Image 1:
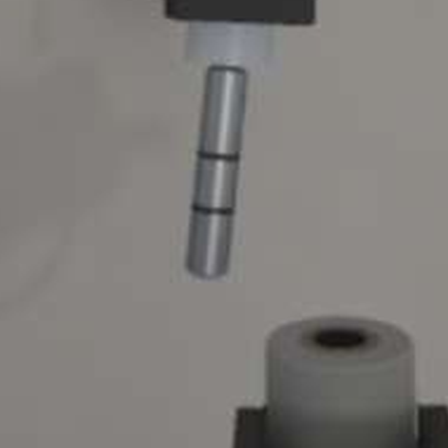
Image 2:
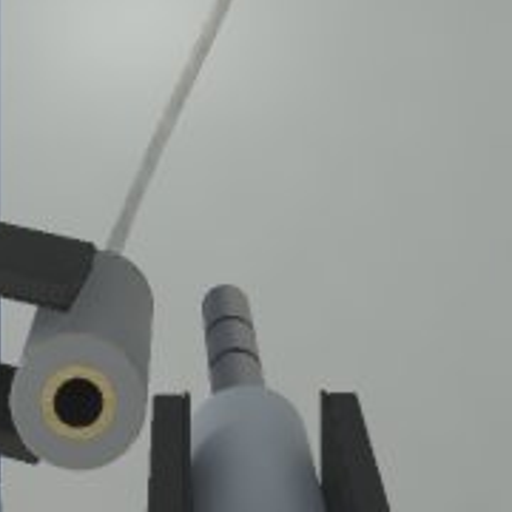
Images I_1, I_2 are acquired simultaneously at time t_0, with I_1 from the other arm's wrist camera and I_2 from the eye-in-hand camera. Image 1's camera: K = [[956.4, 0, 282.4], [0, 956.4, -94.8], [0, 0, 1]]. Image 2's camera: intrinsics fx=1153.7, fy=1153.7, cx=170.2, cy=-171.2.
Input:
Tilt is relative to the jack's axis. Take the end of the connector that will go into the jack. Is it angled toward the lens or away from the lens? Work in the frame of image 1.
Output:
Toward the lens

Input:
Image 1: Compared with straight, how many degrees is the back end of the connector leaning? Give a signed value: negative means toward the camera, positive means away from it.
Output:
+3°

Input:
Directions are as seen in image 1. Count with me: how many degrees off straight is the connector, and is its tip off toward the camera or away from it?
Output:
3 degrees, toward the camera.

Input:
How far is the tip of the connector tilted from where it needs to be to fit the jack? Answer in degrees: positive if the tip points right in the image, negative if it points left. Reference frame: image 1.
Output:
-6°

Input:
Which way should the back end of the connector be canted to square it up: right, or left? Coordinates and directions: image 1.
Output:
It should be canted left.

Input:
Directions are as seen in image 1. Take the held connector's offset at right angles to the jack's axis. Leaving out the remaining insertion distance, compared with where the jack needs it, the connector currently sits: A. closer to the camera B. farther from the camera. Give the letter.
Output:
B

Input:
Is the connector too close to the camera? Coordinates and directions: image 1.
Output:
No.

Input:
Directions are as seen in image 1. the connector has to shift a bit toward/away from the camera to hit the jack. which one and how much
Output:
toward, 17.2 mm

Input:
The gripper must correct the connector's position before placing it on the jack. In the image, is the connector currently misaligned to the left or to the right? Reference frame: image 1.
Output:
To the left

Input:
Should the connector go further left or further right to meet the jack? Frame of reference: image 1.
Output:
right
